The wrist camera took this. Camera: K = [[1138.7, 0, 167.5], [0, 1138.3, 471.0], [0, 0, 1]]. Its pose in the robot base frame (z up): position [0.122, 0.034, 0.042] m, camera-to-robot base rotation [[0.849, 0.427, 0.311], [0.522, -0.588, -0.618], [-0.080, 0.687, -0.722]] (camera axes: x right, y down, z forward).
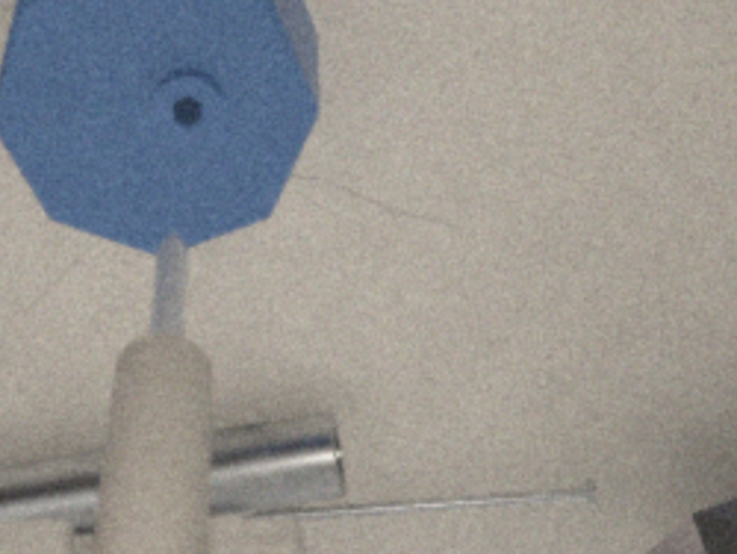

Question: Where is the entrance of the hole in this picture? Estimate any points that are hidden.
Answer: [187, 112]
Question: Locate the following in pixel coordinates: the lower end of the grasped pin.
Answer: [174, 231]
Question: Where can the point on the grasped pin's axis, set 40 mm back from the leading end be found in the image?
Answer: [156, 469]
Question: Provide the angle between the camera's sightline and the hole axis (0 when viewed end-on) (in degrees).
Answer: 26.3 degrees
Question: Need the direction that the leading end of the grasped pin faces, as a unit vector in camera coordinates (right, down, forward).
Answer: [0.04, -0.65, 0.76]
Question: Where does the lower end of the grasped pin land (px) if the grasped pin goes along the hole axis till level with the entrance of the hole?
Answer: [188, 131]
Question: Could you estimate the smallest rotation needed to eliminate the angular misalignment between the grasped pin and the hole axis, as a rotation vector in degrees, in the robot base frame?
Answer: [4, 0, 0]
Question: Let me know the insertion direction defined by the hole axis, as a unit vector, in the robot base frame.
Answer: [0.00, 0.00, -1.00]
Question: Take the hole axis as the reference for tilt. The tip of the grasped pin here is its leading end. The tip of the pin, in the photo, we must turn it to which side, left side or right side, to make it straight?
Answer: right
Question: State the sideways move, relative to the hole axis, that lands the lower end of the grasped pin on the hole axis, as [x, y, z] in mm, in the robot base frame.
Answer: [-1.4, 2.1, 0.0]
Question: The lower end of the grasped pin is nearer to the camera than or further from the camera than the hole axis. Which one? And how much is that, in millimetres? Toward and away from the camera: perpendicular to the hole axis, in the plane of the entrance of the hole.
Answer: Further, 2 mm
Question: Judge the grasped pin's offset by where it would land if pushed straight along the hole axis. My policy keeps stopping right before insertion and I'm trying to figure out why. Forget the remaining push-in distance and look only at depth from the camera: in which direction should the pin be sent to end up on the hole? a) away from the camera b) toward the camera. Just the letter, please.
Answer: b
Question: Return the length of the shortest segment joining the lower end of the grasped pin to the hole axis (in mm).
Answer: 3 mm
